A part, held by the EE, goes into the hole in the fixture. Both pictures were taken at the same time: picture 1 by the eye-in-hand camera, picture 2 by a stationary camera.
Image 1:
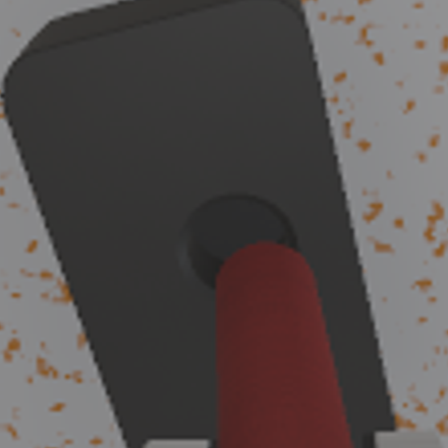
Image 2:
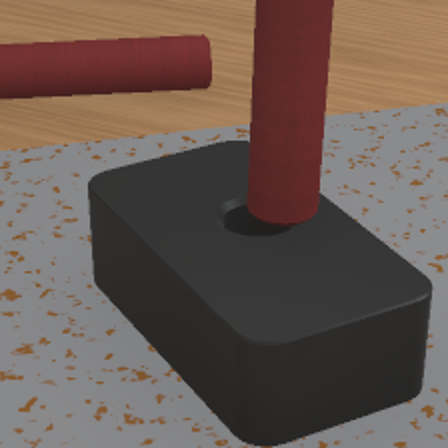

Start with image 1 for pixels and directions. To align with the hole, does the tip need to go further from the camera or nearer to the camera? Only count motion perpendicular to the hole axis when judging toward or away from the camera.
Nearer

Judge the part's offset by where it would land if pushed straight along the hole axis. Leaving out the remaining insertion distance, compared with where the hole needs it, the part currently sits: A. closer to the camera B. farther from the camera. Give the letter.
B

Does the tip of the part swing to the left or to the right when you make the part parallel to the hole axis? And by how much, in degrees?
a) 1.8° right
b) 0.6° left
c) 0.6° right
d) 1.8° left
a

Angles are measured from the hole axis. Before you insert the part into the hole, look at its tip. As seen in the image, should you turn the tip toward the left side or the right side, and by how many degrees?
The right side, 1.8 degrees
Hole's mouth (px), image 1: (238, 251)
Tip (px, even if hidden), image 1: (265, 287)
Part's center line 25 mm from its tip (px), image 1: (272, 343)
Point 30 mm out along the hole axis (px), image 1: (237, 316)
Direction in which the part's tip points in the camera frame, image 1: [-0.06, -0.49, 0.87]
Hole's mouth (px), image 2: (257, 215)
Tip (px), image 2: (282, 211)
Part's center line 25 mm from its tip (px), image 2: (287, 125)
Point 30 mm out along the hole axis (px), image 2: (259, 113)
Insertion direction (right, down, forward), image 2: [0.00, 0.78, 0.62]
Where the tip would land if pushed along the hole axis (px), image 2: (281, 223)
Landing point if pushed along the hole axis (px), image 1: (264, 279)

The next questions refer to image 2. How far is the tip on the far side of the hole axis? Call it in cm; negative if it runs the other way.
-0.42

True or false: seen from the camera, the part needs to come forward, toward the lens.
False
